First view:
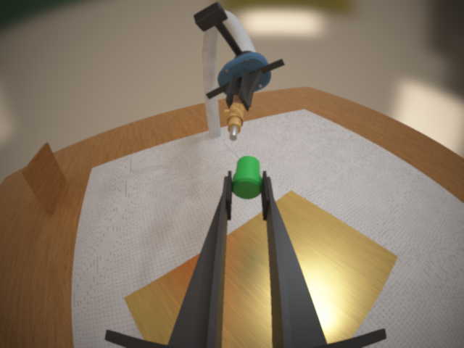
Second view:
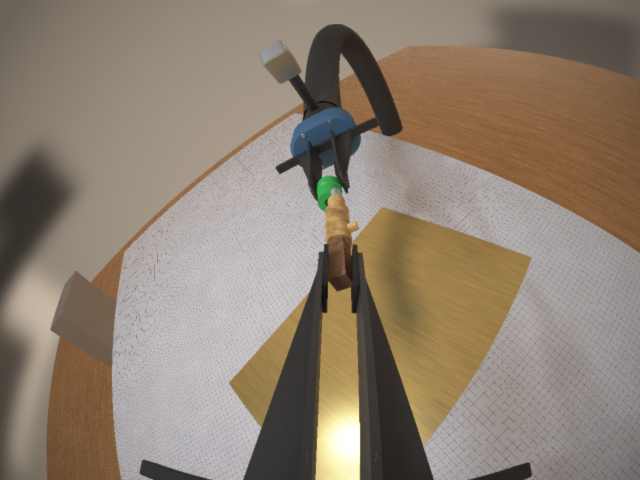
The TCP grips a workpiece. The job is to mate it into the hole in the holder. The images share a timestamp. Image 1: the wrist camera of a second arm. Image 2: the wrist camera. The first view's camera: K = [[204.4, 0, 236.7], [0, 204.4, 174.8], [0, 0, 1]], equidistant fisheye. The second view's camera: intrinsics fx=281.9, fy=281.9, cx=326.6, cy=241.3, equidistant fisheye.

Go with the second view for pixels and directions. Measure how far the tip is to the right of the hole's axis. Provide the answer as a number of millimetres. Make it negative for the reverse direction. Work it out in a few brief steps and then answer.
Tip at (335, 191), hole at (329, 202)
Gap along the axis ≈ 14.5 mm
Pushed straight in, it lands at (335, 181)
Its miss has a component of 6.1 px to the right
Scale that way ≈ 1.36 px/mm
Offset = 6.1 / 1.36 = 4.5 mm
Answer: +4.5
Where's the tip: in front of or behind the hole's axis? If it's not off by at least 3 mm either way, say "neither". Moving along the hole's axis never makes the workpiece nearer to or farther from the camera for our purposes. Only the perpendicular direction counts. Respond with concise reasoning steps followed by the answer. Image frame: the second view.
The second view: tip at (335, 191), hole at (329, 202)
The first view: tip at (233, 137), hole at (248, 164)
Let g be the gap along the axis, d the offset away from the second view's camera, and s the offset to the right in the second view
s ≈ 4.5 mm
In the second view it looks -7.9 mm out along the axis: 0.54 g + 0.84 d - 0.02 s = -7.9
In the first view it looks 20.0 mm out along the axis: 0.64 g - 0.67 d - 0.38 s = 20.0
Solving: g = 14.5 mm, d = -18.6 mm
Answer: in front
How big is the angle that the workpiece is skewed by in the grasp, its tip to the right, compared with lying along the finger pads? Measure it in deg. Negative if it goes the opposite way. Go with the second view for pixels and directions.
-2
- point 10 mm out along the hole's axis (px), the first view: (249, 156)
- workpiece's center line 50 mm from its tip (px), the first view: (236, 110)
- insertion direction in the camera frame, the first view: [-0.09, 0.68, -0.73]
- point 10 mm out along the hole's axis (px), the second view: (328, 210)
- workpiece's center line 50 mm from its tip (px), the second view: (338, 238)
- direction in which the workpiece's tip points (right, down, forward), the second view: [-0.01, -0.64, 0.77]
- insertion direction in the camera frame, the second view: [0.03, -0.65, 0.76]
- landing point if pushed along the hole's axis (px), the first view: (231, 148)
